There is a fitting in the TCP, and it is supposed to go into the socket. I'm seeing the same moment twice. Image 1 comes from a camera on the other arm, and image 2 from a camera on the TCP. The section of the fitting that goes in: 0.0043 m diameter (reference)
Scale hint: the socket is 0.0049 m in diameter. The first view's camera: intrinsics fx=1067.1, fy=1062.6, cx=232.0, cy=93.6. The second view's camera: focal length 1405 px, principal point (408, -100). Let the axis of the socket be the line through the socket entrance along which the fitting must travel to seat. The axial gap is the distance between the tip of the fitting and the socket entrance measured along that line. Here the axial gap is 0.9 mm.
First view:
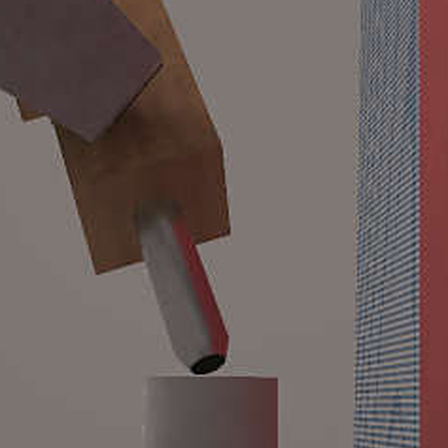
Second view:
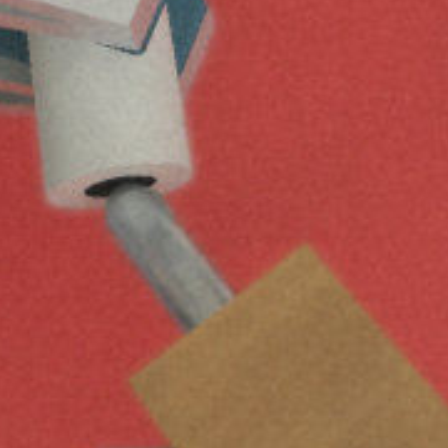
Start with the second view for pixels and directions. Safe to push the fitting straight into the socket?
No. Tilt the fitting's rear end 24° left and 23° away from the camera, pivoting on its tip. Then push it straight in.
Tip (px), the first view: (208, 364)
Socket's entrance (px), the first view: (211, 376)
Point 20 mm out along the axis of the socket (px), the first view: (213, 115)
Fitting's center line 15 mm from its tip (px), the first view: (155, 209)
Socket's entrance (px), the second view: (120, 186)
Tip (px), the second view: (121, 198)
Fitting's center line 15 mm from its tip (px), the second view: (244, 358)
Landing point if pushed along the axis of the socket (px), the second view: (120, 185)
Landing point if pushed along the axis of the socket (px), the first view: (208, 376)
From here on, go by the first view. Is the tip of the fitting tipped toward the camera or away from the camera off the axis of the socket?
Toward
